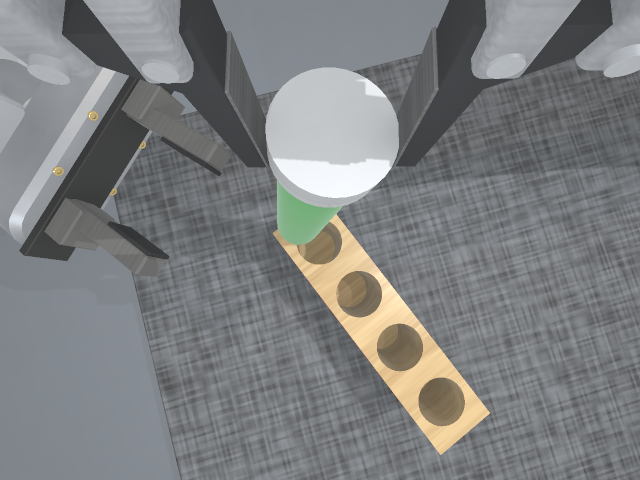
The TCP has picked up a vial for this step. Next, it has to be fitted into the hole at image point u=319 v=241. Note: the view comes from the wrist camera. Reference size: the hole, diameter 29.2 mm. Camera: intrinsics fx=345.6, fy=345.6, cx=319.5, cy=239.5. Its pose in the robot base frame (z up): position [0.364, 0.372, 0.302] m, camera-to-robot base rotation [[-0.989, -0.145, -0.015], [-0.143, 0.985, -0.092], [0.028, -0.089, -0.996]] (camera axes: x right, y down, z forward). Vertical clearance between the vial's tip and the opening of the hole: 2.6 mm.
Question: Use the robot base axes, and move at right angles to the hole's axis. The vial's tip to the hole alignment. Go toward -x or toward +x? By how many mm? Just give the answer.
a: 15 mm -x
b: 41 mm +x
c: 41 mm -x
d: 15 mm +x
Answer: a
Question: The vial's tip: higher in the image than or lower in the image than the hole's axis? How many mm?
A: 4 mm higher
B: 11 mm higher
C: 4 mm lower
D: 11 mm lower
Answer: B
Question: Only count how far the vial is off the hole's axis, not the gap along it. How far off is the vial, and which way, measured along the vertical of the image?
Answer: 11 mm toward the top
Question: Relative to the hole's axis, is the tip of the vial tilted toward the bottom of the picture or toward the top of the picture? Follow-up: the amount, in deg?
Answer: Down, 1°
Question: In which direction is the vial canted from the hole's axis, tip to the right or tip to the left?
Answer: Left
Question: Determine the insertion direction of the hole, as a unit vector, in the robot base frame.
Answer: [0.00, 0.00, -1.00]
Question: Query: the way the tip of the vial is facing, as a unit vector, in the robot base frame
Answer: [0.09, 0.04, -1.00]
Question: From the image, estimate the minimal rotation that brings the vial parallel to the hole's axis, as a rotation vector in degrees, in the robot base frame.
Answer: [-2, 5, 0]
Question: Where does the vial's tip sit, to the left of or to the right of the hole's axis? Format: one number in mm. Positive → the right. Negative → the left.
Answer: -13
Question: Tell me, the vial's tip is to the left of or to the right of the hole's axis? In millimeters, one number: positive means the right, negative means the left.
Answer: -13
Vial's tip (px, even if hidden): (298, 223)
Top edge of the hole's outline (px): (319, 219)
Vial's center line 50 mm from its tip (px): (304, 207)
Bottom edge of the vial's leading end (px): (298, 242)
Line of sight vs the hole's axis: 5°
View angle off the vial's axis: 10°
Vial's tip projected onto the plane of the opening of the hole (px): (298, 224)
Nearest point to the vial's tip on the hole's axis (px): (319, 241)
